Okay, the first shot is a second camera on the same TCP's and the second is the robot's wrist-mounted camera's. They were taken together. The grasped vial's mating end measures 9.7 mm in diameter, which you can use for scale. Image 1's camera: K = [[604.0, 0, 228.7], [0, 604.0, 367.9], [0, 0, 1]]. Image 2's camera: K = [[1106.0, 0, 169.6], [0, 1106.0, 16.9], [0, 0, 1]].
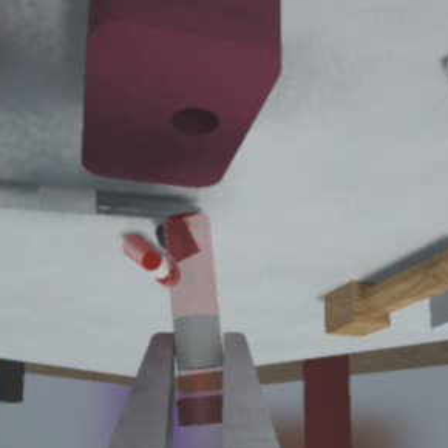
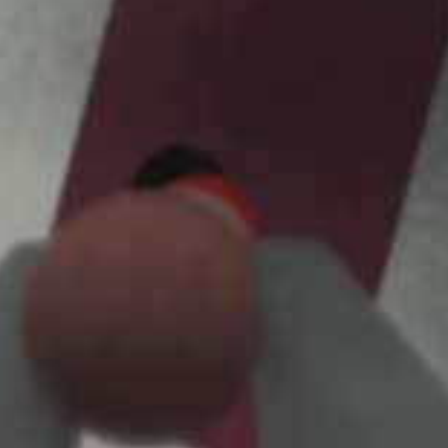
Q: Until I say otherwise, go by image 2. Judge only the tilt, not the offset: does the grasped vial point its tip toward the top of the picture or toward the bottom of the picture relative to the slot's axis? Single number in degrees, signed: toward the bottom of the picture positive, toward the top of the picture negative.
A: +7

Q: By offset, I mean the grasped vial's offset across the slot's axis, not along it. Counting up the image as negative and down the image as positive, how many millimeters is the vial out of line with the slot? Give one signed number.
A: -0.9 mm

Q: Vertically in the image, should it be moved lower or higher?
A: Lower

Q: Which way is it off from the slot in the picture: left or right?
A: Right

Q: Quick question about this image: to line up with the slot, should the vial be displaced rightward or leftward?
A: It should be displaced leftward.

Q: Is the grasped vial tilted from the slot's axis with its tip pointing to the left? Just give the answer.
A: No
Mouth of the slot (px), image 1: (195, 121)
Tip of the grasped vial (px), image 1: (186, 218)
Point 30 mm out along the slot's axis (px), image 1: (193, 257)
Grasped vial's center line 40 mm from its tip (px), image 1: (204, 409)
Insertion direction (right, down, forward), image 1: [0.00, -0.99, 0.16]
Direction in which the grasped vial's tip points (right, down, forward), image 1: [-0.10, -0.99, 0.03]
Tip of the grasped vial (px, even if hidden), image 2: (201, 230)
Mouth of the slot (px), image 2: (180, 193)
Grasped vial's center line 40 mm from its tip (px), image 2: (147, 311)
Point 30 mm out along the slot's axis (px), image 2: (183, 267)
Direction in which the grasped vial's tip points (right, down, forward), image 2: [0.10, 0.09, 0.99]
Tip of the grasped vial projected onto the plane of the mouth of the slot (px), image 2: (195, 185)
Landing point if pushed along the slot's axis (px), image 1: (187, 124)

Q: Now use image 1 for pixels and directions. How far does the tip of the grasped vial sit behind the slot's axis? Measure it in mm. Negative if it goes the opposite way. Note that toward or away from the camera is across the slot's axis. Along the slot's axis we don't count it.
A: +1.0
